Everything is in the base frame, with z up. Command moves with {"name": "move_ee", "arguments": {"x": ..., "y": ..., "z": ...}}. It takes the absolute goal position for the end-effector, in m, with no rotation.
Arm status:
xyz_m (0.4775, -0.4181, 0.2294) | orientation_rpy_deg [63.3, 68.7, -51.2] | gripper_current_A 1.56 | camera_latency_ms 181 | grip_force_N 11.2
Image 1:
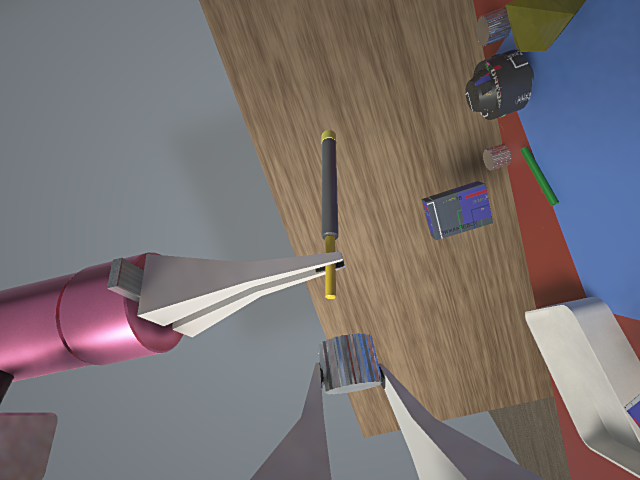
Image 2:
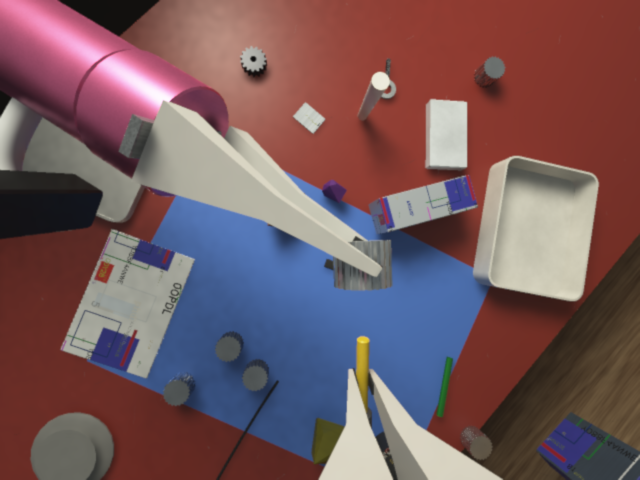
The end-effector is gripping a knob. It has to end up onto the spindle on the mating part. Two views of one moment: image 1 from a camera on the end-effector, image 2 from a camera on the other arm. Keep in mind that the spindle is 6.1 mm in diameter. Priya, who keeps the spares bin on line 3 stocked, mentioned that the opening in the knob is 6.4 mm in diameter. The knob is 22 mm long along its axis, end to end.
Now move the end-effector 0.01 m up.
{"name": "move_ee", "arguments": {"x": 0.4775, "y": -0.4181, "z": 0.2394}}
